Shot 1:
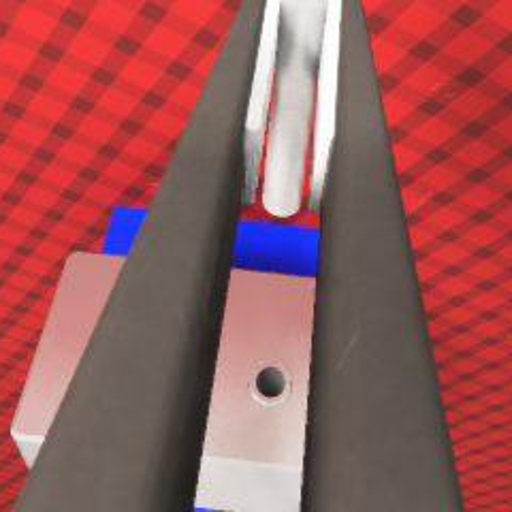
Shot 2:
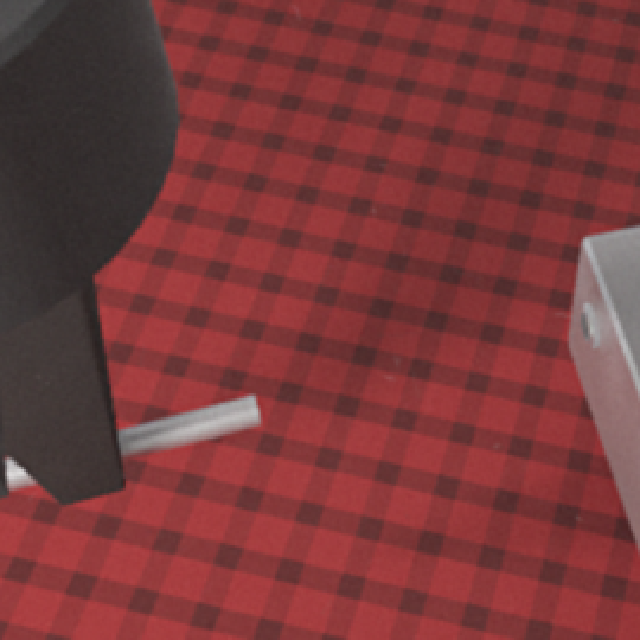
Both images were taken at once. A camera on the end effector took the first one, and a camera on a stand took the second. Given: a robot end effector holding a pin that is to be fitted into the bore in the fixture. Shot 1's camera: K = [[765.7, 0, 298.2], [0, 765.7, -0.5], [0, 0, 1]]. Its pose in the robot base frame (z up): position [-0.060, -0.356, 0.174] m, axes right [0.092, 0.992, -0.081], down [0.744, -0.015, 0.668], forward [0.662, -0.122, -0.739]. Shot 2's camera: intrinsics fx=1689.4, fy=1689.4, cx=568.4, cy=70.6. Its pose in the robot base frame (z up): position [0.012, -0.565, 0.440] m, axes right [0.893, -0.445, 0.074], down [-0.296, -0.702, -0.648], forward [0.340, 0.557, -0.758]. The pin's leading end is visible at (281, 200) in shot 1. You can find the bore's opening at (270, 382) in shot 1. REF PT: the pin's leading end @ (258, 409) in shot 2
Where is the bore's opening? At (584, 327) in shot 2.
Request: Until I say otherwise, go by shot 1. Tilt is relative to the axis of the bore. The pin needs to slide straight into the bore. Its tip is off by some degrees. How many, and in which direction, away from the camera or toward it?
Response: 5 degrees, toward the camera.
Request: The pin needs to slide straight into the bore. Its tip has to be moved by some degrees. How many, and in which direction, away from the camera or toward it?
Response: 5 degrees, away from the camera.
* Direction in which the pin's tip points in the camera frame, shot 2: [0.96, -0.22, 0.18]
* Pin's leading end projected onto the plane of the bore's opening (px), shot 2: (587, 336)
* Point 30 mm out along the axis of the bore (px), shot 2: (461, 354)
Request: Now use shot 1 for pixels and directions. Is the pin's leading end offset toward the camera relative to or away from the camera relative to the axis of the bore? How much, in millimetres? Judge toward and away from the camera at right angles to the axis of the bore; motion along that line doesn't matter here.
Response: Away, 1.0 mm
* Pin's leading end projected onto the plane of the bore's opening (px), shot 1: (263, 377)
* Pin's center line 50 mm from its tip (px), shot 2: (32, 469)
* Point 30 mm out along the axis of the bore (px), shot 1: (277, 327)
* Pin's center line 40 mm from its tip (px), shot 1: (301, 28)
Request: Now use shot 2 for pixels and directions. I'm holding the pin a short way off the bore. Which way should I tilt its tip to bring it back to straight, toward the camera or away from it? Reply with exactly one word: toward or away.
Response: away
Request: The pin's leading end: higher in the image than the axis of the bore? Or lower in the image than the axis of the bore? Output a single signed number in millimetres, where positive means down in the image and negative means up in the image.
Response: 2.2
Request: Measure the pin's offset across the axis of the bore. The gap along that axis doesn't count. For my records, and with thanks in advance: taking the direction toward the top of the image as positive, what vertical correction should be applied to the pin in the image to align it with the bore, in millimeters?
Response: +2.2 mm
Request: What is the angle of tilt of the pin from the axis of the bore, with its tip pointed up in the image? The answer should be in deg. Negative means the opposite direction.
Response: 2
